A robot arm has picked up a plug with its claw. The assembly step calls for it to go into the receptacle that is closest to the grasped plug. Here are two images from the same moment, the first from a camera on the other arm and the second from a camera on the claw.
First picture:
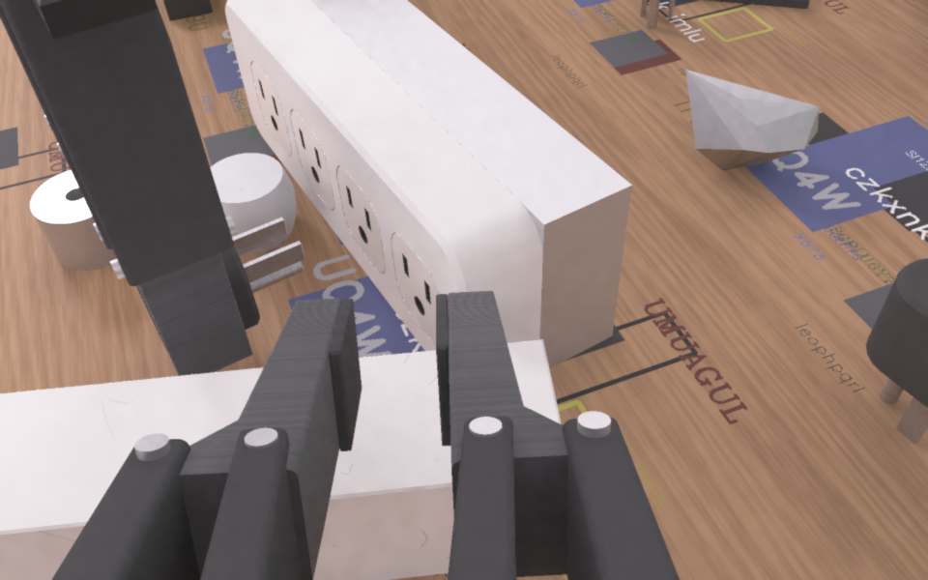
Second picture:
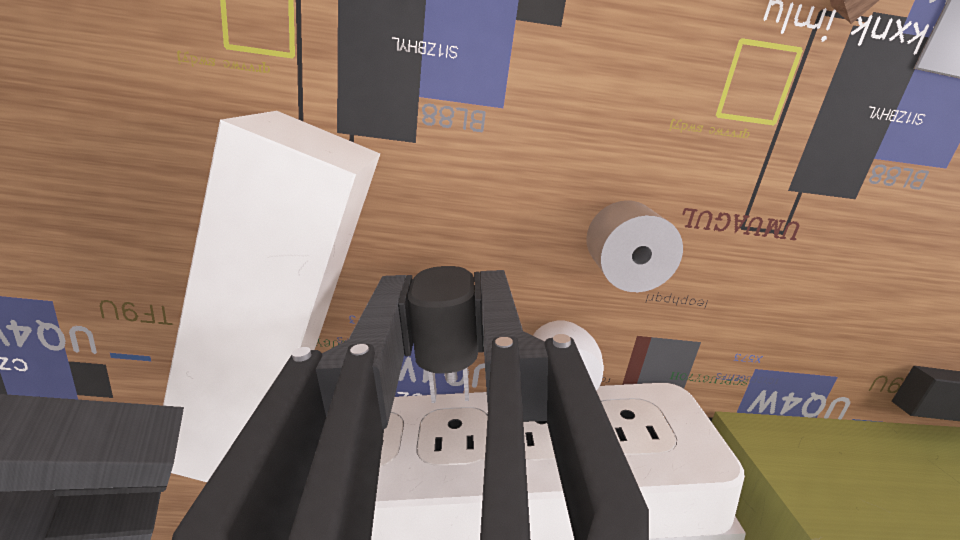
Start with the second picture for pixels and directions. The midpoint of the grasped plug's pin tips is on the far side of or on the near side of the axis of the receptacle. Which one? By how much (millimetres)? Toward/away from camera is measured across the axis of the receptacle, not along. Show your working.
The second picture: tip at [451, 388], receptacle at [454, 433]
The first picture: tip at [297, 250], receptacle at [360, 220]
Let g be the gap along the axis, d the offset away from the second picture's camera, and s the offset to the right in the second picture
s ≈ 0.2 mm
In the second picture it looks 16.8 mm out along the axis: 0.74 g + 0.68 d = 16.8
In the first picture it looks 0.9 mm across the axis (down is positive): 0.79 d - 0.61 s = 0.9
Solving: g = 21.5 mm, d = 1.3 mm
Final answer: far side, 1.3 mm
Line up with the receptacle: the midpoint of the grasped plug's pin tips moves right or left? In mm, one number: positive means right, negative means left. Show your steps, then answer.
Tip at [451, 388], receptacle at [454, 433]
Gap along the axis ≈ 21.6 mm
Pushed straight in, it lands at [454, 431]
Its miss has a component of 0.4 px right
Scale that way ≈ 2.44 px/mm
Offset = 0.4 / 2.44 = 0.2 mm
Final answer: -0.2
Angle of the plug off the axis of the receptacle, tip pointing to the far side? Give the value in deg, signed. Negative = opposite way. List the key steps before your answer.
If it were straight, the plug would be seen about 53° from end-on
It's seen about 53° from end-on
Its back end leans 53 - 53 = 0°
Final answer: 0
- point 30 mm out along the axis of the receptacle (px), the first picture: [270, 257]
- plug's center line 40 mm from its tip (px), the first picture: [169, 304]
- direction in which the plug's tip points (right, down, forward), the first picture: [0.85, -0.41, 0.33]
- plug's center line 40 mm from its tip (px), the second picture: [443, 297]
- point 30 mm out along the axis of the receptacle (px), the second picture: [449, 373]
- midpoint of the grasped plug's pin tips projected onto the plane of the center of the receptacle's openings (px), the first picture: [361, 223]
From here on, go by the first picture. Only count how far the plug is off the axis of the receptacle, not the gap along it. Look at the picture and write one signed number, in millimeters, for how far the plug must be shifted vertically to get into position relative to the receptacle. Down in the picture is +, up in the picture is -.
-0.9 mm
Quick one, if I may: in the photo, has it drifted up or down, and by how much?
Down, 0.9 mm
